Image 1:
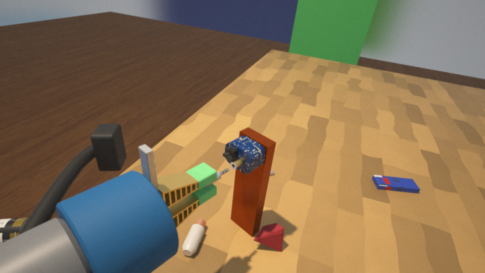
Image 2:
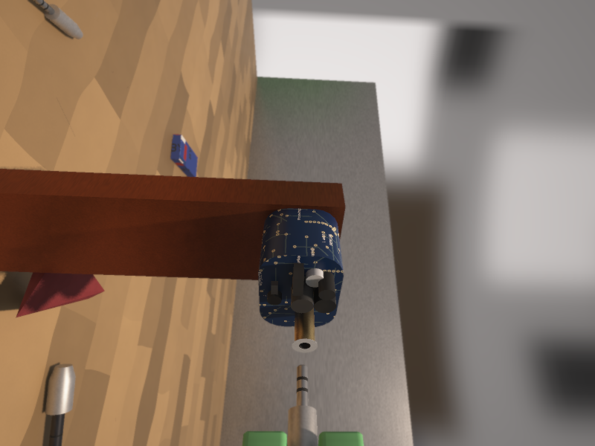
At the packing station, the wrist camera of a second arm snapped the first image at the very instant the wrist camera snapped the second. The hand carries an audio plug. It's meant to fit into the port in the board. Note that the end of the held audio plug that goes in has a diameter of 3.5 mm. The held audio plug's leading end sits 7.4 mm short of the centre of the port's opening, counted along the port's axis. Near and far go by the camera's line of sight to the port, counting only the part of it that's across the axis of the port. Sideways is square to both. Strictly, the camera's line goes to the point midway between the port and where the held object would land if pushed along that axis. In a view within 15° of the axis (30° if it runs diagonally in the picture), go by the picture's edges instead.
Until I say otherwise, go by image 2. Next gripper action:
Shift the audio plug 0.9 mm right. Then guide it straight in.
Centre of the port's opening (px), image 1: x=233, y=165
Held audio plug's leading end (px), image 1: x=228, y=169
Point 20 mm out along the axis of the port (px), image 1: x=219, y=173
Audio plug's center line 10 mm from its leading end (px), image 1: x=221, y=173
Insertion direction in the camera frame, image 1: [0.68, -0.34, 0.65]
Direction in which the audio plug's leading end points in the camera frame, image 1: [0.68, -0.34, 0.65]
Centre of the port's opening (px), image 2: x=304, y=345
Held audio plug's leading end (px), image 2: x=302, y=366
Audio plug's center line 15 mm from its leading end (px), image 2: x=302, y=415
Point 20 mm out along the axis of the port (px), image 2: x=305, y=406
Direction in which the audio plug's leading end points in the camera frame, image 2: [0.01, -0.65, 0.76]
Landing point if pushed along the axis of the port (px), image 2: x=302, y=345
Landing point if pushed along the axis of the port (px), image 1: x=233, y=166
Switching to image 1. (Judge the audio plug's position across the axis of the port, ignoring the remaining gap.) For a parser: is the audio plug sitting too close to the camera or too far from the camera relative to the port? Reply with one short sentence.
It is too far from the camera.
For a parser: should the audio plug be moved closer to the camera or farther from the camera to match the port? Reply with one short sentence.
It should be moved closer to the camera.
